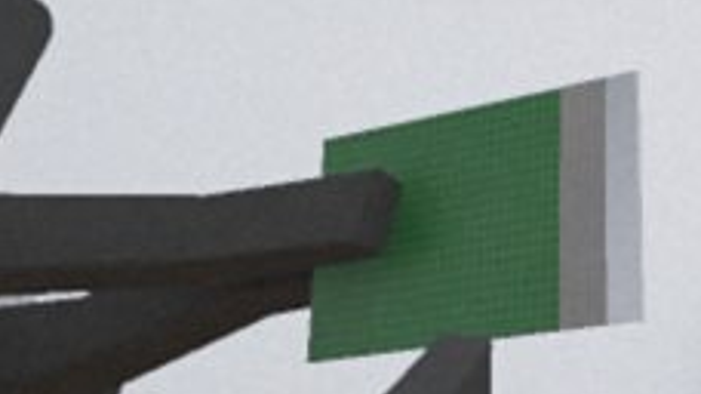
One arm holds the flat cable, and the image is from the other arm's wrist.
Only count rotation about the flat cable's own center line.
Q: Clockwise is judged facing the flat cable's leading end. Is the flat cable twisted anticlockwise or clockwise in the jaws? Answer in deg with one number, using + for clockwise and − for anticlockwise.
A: -17
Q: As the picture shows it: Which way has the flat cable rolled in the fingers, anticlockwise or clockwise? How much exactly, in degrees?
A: Anticlockwise, 17°
